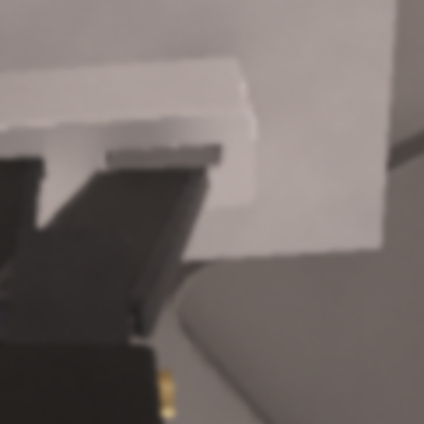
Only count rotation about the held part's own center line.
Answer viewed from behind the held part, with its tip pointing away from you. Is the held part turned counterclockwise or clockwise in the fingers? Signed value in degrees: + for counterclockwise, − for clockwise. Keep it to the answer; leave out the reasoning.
11
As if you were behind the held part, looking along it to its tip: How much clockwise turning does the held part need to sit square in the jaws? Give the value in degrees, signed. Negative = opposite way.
11
